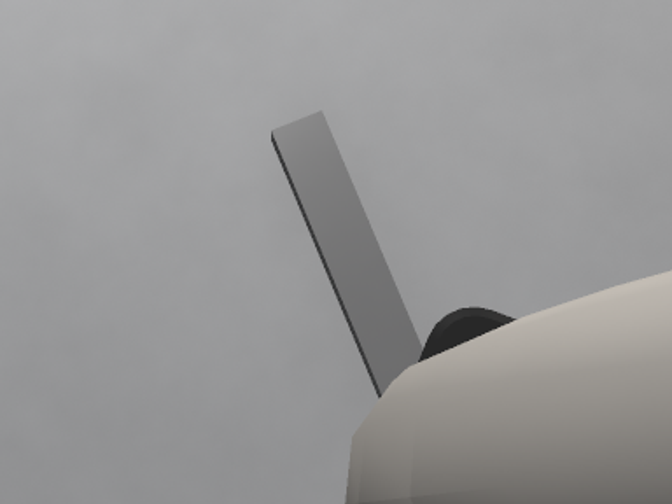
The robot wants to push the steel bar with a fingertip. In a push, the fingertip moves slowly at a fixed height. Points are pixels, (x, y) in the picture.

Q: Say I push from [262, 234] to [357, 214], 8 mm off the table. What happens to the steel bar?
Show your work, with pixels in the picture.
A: In the picture, it goes mostly right.
The center of mass is at [352, 258].
The push's line passes above the center of mass.
Pushing right, above the center of mass, turns it clockwise.
Answer: It slides, and turns clockwise by about 25° (seen from above).
